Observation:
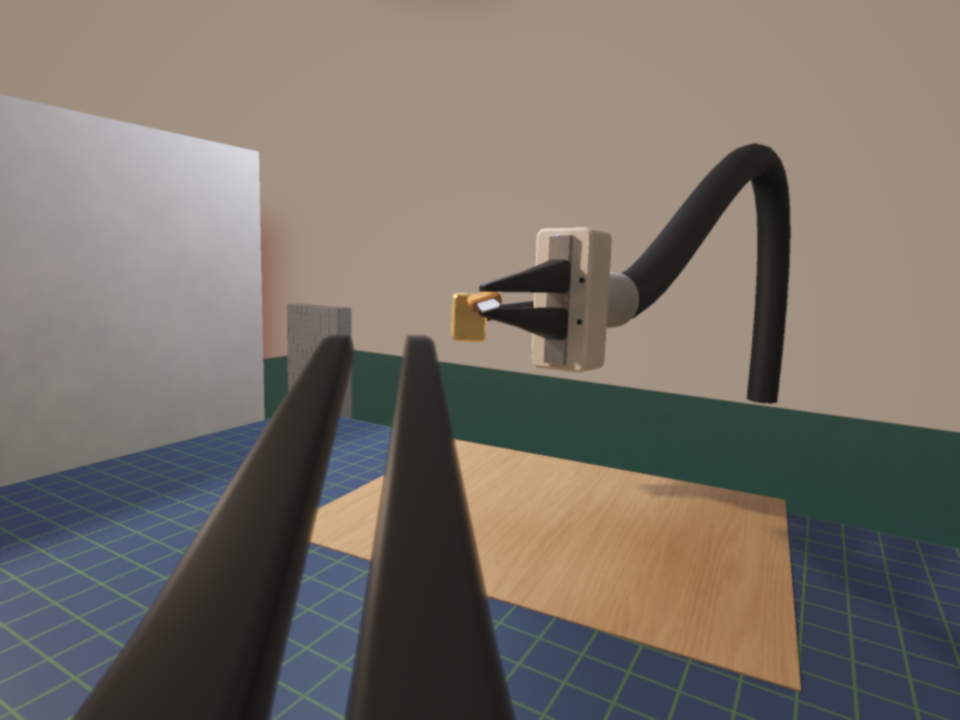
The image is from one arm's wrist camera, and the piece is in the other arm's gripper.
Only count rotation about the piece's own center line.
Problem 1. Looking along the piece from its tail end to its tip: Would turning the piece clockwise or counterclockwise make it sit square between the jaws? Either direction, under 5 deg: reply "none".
Counterclockwise
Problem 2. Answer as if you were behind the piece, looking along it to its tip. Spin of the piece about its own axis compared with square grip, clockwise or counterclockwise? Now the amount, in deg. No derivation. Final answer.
Clockwise, 19 deg
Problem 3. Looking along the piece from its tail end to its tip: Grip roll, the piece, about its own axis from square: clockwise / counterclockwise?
Clockwise
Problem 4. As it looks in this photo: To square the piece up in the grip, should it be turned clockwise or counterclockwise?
Clockwise
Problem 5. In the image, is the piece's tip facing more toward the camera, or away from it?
Toward
